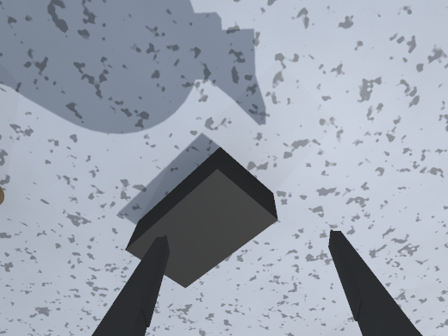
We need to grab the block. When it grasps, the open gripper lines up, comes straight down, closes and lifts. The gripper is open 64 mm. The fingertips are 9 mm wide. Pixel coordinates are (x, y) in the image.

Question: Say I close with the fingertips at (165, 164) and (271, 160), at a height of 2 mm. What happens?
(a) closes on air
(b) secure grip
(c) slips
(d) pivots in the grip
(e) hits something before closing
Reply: c
